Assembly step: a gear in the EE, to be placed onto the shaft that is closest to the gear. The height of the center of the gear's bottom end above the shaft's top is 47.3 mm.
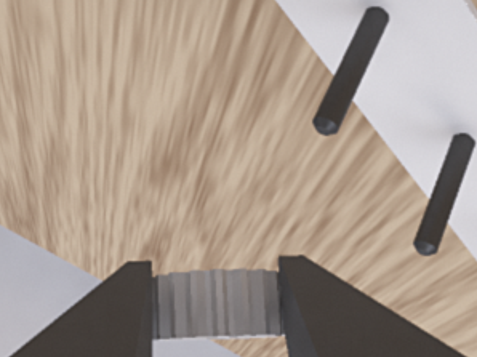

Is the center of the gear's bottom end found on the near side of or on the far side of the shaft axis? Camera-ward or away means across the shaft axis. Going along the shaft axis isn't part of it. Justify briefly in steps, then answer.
Leading end at (215, 275), shaft at (322, 131)
Gap along the axis ≈ 47.3 mm
Pushed straight on, it lands at (311, 84)
Its miss has a component of 37.8 px to the near side
Scale that way ≈ 2.36 px/mm
Offset = 37.8 / 2.36 = 16.0 mm
Final answer: near side
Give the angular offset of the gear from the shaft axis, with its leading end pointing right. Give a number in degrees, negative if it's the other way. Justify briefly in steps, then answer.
Leading end at (215, 275)
10 mm back along its center line: (218, 331)
If it were straight, that would be at (191, 323)
The difference has a component of 27.3 px right
At about 5.59 px/mm, that's 27.3 / 5.59 = 4.9 mm
Its tail end leans asin(4.9 / 10) = 29° that way, so its leading end points left
Final answer: -29
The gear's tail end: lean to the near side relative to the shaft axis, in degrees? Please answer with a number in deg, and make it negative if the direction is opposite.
-12
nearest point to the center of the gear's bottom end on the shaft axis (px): (236, 313)
